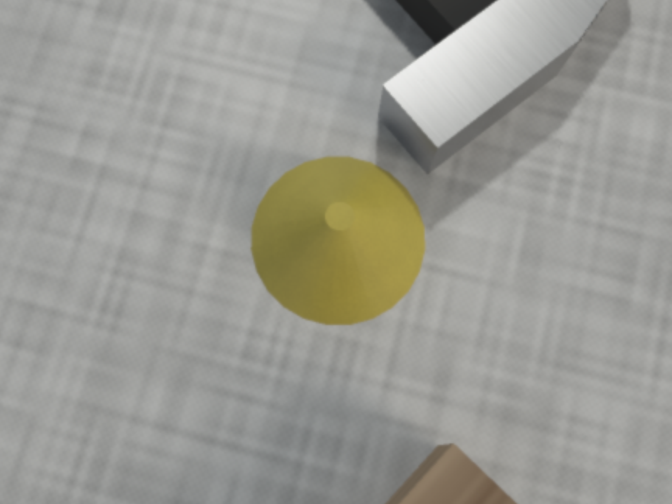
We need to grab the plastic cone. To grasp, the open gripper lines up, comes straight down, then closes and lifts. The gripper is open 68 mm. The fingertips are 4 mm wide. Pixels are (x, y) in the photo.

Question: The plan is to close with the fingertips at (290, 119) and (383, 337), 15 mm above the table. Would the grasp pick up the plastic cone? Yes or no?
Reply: No
